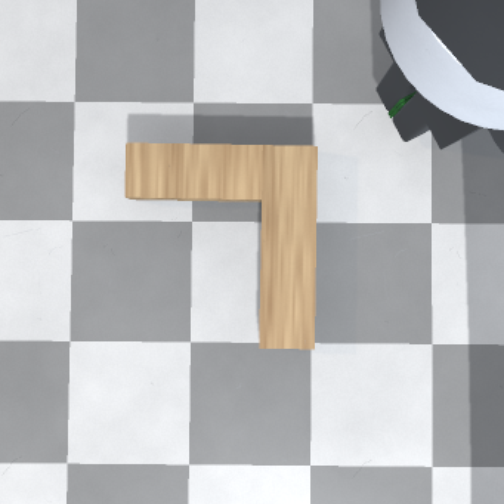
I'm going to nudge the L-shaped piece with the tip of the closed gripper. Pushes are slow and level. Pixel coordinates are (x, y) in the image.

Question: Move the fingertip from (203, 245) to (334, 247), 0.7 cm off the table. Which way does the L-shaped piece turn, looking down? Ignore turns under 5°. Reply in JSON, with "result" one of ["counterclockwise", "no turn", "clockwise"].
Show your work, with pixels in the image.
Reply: In the image, it goes mostly right.
The center of mass is at (250, 216).
The push's line passes below the center of mass.
Pushing right, below the center of mass, turns it counterclockwise.
Answer: {"result": "counterclockwise"}
